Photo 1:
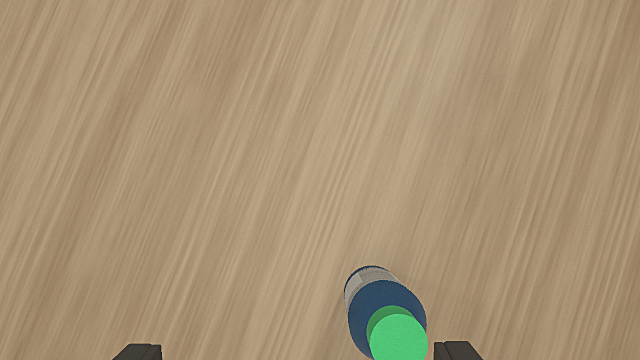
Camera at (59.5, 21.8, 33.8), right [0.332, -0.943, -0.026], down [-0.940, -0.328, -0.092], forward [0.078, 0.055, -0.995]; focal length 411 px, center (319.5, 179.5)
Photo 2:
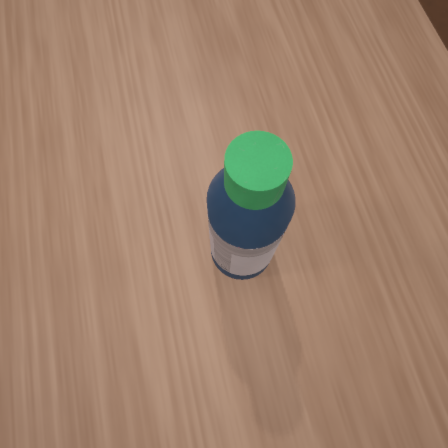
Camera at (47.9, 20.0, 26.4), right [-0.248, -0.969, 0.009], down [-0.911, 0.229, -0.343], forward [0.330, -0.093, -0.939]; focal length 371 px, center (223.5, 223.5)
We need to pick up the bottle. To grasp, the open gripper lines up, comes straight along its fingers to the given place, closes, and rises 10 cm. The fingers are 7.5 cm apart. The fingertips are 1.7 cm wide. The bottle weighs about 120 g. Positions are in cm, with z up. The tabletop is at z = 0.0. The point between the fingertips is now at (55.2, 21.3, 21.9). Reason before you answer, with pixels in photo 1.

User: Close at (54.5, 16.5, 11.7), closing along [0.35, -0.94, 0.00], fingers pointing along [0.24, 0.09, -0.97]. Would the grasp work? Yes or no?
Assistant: Open fingertips: (322, 343) and (467, 342)
Their height above the table: 11.7 cm
Way in: clear.
The fingers overlap it by 1.6 cm from their tips.
Width at the pads: 2.7 cm
Once gripped, the pads press on it head-on.
Weight: about 120 g
Center of mass: (380, 309)
The pads can hold that.
Answer: Yes
